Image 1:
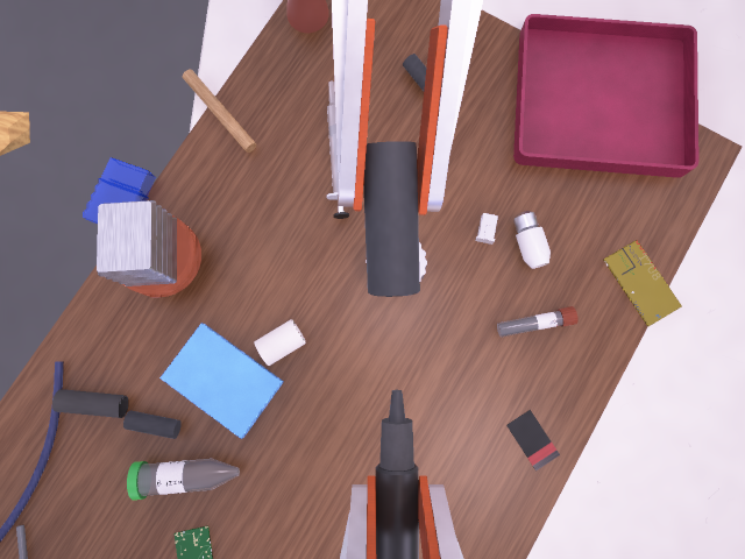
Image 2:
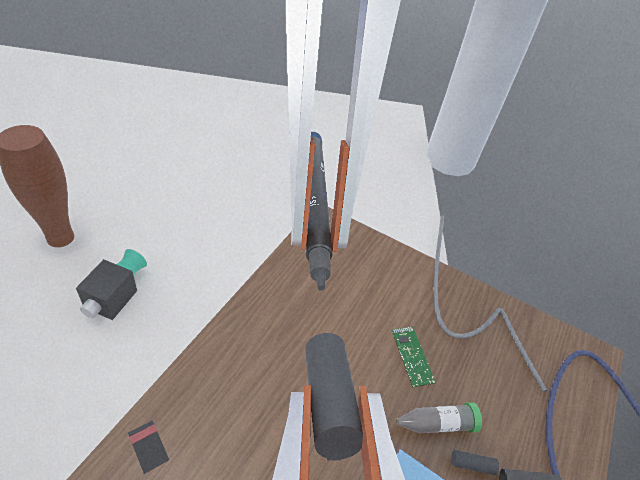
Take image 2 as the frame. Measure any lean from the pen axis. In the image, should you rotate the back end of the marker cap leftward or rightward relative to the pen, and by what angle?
Leftward, 4°

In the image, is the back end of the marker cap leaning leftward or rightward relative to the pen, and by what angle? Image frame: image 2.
Rightward, 4°

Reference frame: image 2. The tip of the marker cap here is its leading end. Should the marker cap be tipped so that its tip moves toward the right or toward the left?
Its tip should move toward the right.

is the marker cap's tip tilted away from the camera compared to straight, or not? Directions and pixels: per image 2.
yes

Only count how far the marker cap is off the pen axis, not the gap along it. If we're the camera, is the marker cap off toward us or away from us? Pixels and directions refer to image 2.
away from us
